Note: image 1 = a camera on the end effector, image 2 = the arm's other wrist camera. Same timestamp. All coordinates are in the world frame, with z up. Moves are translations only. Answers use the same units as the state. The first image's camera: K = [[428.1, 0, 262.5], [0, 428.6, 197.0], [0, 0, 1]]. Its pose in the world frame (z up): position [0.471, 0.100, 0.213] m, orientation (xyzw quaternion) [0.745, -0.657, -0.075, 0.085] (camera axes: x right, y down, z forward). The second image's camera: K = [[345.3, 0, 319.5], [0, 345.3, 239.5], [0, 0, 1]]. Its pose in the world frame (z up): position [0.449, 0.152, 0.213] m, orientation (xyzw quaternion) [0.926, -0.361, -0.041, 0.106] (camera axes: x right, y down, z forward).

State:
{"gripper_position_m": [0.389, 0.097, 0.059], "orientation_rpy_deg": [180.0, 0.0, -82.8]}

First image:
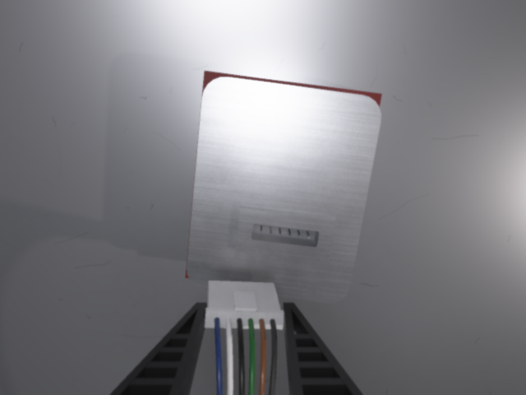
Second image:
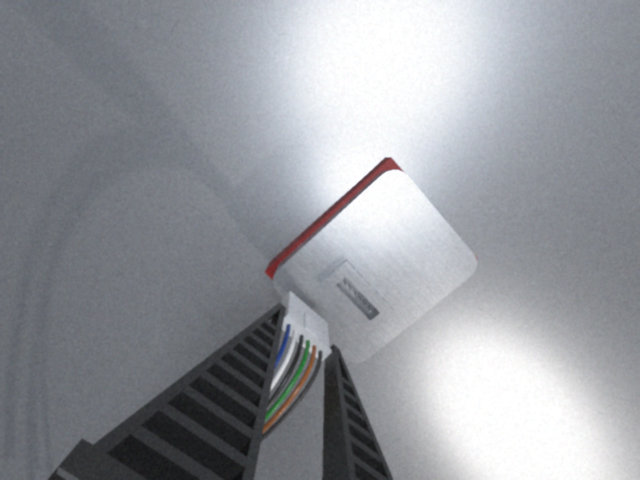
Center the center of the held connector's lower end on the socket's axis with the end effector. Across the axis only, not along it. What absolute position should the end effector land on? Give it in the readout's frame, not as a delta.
[0.413, 0.081, 0.059]

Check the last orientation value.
[180.0, 0.0, -82.8]

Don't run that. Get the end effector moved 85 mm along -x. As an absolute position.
[0.304, 0.097, 0.059]
